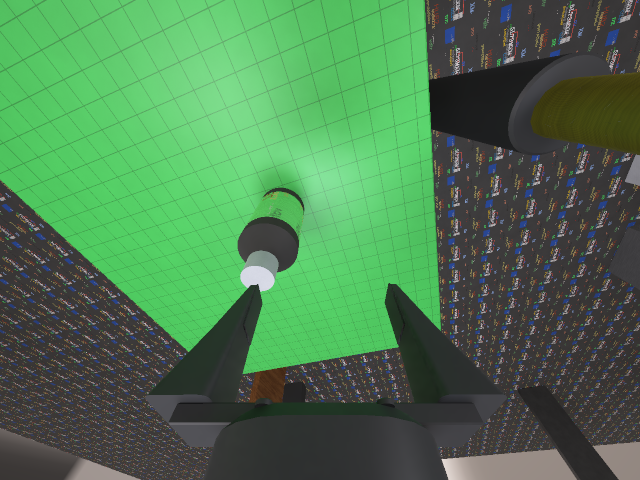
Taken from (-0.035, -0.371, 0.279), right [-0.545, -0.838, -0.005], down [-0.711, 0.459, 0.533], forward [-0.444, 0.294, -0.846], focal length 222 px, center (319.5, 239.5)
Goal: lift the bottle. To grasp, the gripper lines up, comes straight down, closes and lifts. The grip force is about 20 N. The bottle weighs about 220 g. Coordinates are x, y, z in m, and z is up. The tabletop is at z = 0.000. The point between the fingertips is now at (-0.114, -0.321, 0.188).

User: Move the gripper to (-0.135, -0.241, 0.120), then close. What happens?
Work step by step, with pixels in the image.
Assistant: Open fingertips: (229, 287) and (302, 286)
Their height above the table: 0.120 m
Way in: clear.
Between the pads: nothing. They close 0.007 m to the side of it.
Answer: The fingers miss it, and close on air.

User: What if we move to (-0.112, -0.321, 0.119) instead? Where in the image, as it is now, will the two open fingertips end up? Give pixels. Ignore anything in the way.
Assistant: (277, 231) and (364, 230)

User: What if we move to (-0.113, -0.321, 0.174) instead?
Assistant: (265, 276) and (380, 275)

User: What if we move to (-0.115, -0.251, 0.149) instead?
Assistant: (208, 292) and (296, 292)

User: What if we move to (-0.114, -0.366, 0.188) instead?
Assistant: (328, 259) and (469, 258)
